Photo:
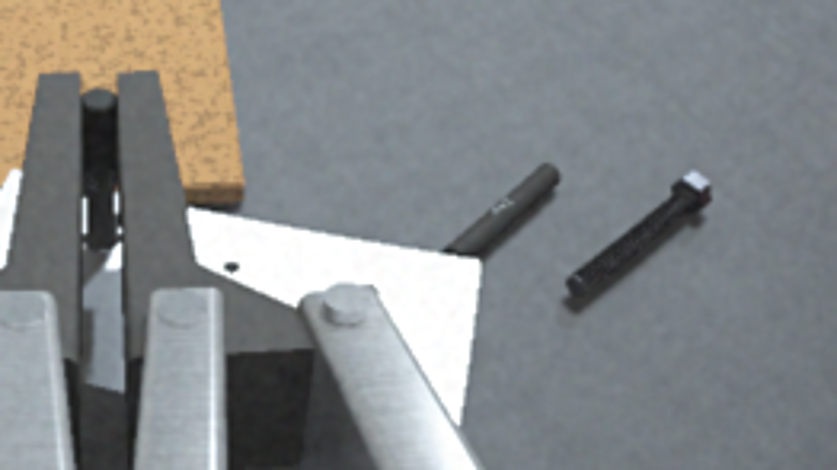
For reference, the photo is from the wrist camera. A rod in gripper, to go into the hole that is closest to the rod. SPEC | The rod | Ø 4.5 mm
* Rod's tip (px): [101, 239]
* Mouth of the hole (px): [101, 238]
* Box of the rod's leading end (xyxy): [85, 227, 117, 251]
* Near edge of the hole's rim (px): [101, 252]
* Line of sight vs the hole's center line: 41 degrees
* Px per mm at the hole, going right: 7.1
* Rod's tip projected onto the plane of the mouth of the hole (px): [101, 246]
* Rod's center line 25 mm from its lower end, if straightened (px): [99, 109]
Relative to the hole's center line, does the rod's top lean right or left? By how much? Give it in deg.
0 degrees
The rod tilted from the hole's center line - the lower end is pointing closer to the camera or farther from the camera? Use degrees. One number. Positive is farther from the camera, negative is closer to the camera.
-1
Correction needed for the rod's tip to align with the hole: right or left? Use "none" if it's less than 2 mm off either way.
none
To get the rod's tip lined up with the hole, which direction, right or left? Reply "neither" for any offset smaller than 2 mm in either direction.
neither
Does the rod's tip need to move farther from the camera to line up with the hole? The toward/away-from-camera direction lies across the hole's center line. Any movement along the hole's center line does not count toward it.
Yes
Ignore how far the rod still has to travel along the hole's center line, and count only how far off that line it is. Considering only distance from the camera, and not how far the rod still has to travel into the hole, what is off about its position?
It is too close to the camera
